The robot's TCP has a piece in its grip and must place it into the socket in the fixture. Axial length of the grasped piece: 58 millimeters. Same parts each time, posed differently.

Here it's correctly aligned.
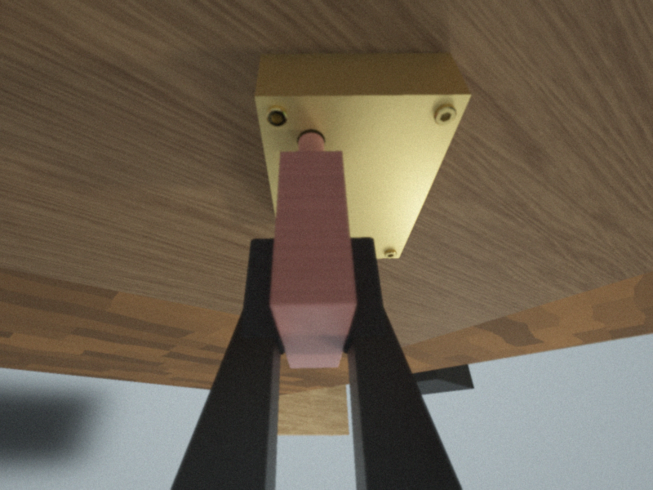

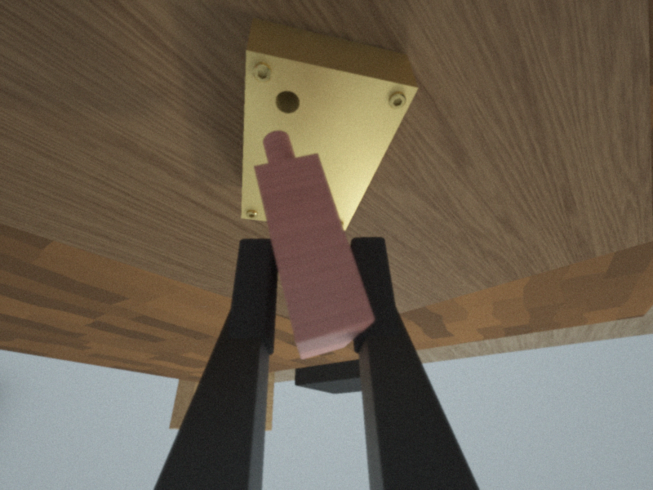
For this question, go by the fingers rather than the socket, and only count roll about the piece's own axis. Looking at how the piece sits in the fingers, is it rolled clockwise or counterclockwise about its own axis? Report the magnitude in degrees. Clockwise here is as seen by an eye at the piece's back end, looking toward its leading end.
1° clockwise

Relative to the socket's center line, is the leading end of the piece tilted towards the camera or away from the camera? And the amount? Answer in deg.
7° towards

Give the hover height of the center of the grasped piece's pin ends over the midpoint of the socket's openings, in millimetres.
26.9

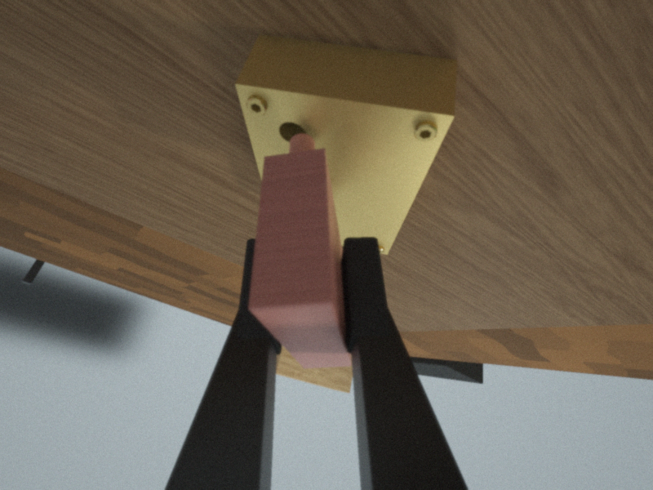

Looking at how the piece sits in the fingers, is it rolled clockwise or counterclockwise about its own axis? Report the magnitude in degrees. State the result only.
9° counterclockwise

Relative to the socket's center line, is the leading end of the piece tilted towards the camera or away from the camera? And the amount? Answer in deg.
10° away

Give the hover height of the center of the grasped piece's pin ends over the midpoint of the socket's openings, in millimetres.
3.9

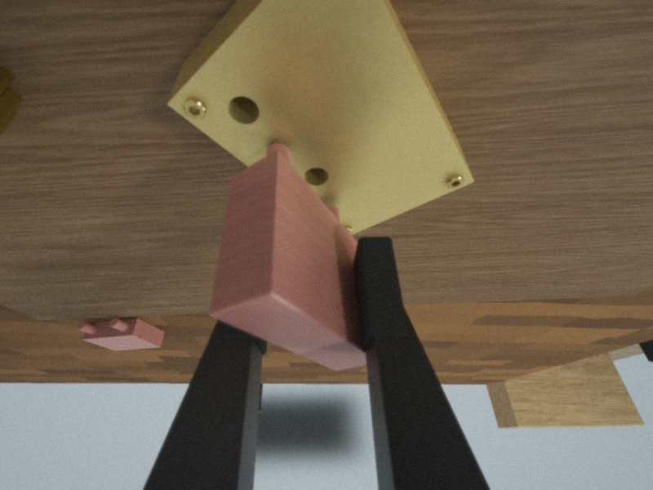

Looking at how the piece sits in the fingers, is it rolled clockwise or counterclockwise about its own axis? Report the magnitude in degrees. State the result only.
31° counterclockwise

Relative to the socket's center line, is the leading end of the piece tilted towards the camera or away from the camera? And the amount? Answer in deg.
4° away

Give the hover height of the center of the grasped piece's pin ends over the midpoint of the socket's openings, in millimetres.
2.1

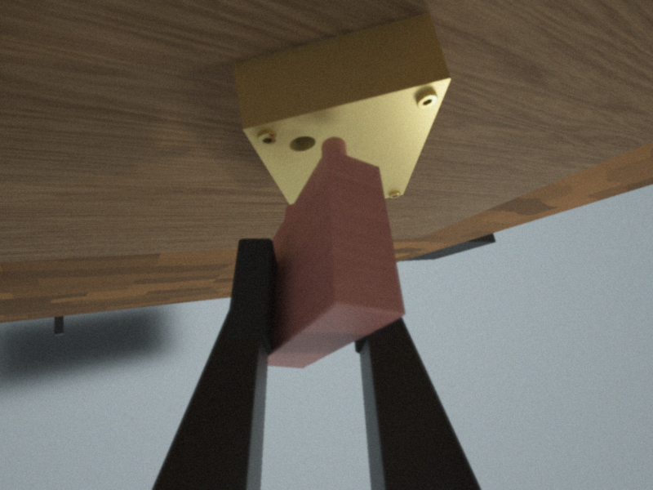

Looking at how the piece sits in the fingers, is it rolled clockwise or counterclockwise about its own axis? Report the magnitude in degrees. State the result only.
24° clockwise

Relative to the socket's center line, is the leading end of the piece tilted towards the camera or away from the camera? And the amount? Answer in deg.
21° away

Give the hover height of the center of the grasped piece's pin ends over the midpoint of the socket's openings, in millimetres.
8.8

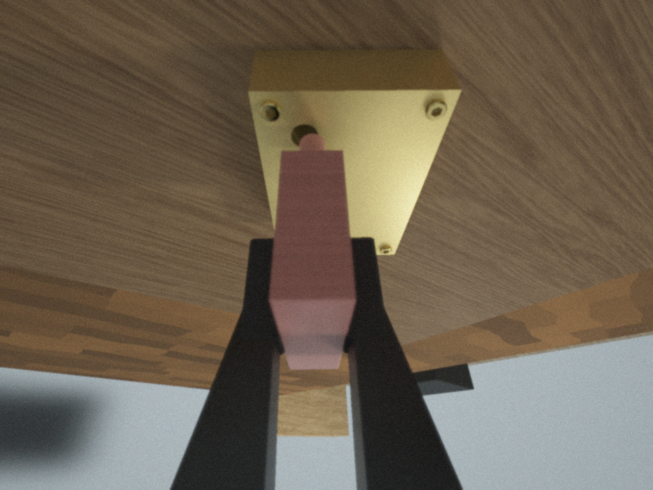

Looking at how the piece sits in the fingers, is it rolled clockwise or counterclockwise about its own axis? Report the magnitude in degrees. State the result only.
0°

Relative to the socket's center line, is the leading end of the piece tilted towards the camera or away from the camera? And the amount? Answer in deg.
1° away

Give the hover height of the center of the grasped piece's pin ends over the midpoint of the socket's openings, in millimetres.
2.9

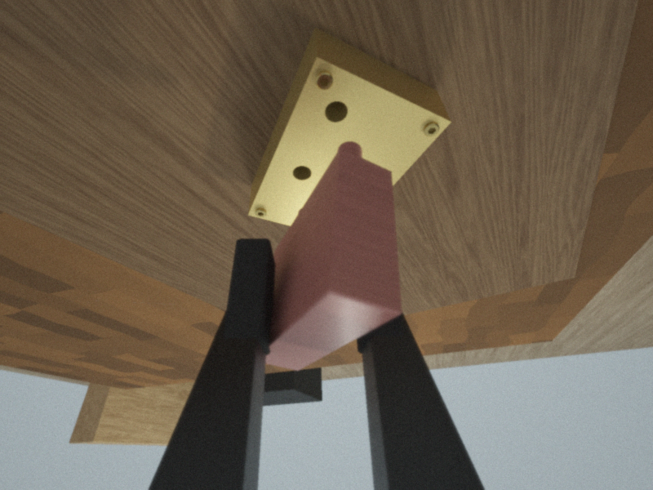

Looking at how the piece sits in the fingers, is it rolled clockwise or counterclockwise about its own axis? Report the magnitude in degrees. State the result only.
25° clockwise

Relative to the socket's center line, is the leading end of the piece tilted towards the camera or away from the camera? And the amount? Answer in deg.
3° away

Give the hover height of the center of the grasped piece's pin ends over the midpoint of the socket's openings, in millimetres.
27.7

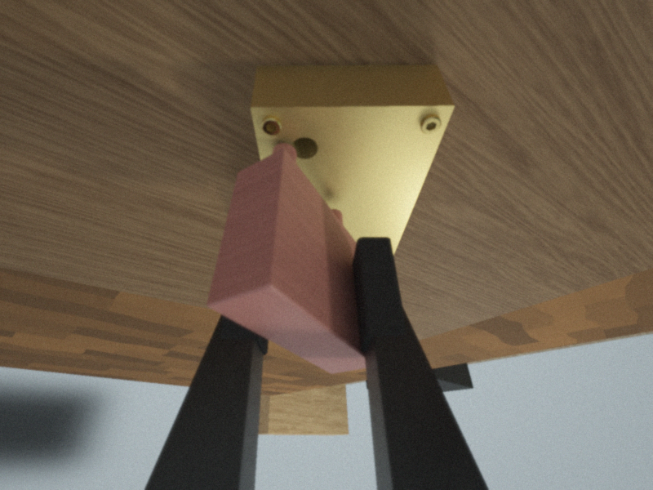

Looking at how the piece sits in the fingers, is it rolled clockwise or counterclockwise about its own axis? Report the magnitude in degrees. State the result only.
30° counterclockwise

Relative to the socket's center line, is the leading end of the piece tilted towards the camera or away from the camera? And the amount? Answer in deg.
5° away

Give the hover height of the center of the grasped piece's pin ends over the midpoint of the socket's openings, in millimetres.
2.9
